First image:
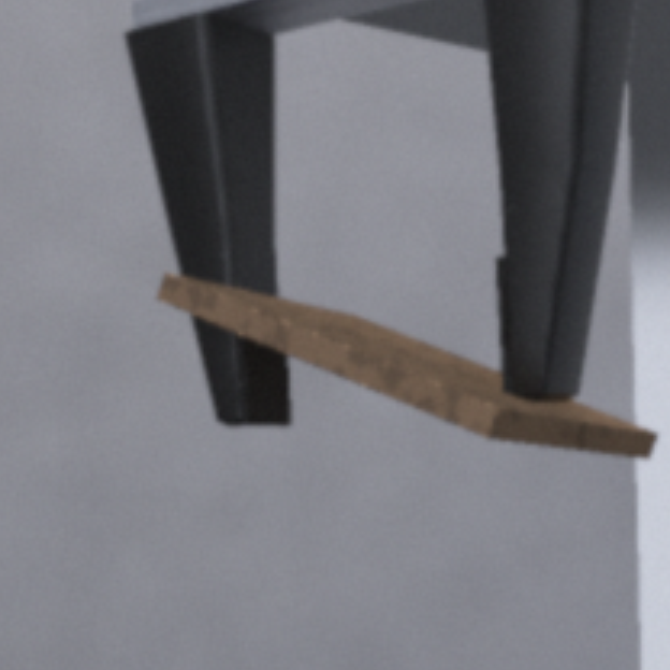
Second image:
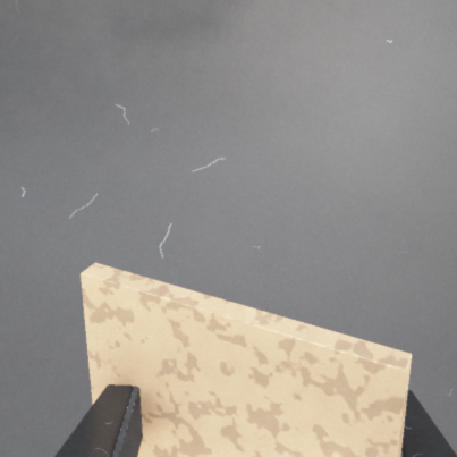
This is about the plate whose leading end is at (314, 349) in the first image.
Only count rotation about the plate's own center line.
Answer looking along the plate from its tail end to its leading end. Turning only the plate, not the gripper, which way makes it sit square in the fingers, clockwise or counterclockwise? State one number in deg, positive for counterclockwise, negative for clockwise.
-24

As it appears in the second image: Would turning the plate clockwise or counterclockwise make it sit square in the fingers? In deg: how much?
Counterclockwise, 24 deg

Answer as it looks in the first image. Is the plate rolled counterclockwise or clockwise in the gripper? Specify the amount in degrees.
Clockwise, 24 deg
